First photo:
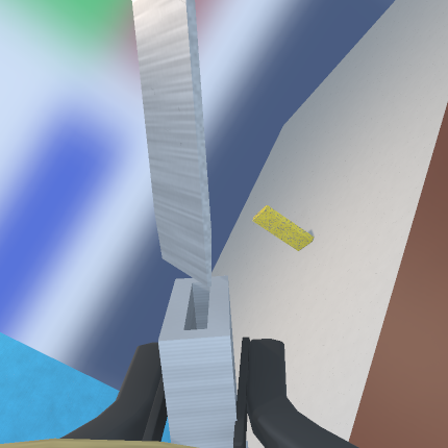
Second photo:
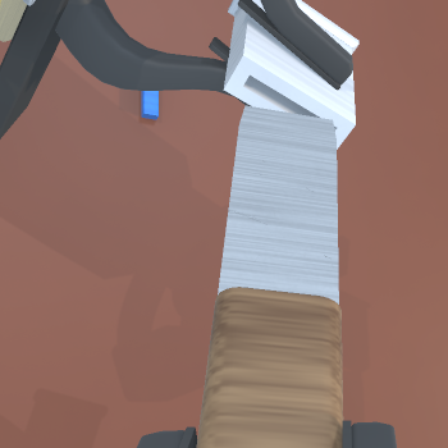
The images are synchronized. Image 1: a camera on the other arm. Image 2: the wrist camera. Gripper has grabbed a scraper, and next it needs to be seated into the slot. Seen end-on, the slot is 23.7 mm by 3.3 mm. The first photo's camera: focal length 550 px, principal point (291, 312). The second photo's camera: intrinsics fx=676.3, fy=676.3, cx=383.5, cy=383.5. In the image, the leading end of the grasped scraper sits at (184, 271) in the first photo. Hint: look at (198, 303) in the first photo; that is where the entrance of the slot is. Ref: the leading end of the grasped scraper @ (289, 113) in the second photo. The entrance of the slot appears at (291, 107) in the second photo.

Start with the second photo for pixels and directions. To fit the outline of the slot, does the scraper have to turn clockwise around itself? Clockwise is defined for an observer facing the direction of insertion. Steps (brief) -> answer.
Across its tip, its midline runs from (246, 106) to (331, 120)
Matched to the slot, that would run from (251, 91) to (325, 135)
So it's rolled about 24° counterclockwise
=> yes
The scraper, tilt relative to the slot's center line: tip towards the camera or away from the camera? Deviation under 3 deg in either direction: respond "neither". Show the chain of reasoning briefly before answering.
Tip at (289, 113)
50 mm back along its center line: (281, 270)
If it were straight, that would be at (282, 267)
The difference has a component of 2.4 px away from the camera
At about 3.91 px/mm, that's 2.4 / 3.91 = 0.6 mm
Its back end leans asin(0.6 / 50) = 1° that way, so its tip points towards the camera
=> neither
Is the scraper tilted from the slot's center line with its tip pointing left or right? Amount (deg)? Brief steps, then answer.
Tip at (289, 113)
50 mm back along its center line: (281, 270)
If it were straight, that would be at (282, 267)
The difference has a component of 1.3 px left
At about 5.45 px/mm, that's 1.3 / 5.45 = 0.2 mm
Its back end leans asin(0.2 / 50) = 0° that way
=> 0 deg
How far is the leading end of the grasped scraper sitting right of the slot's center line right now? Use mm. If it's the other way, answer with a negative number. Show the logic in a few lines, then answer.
Tip at (289, 113), slot at (291, 107)
Gap along the axis ≈ 5.9 mm
Pushed straight in, it lands at (290, 99)
Its miss has a component of 1.8 px left
Scale that way ≈ 4.31 px/mm
Offset = 1.8 / 4.31 = 0.4 mm
=> -0.4
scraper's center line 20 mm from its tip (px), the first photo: (172, 138)
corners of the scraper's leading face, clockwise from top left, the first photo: (162, 258), (166, 258), (210, 286), (206, 286)
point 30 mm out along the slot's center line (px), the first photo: (179, 107)
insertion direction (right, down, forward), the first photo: [0.03, 0.94, 0.34]
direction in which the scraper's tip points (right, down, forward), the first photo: [0.02, 0.94, 0.34]
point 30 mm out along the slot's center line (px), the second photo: (288, 188)
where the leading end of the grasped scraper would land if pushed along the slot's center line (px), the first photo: (188, 306)
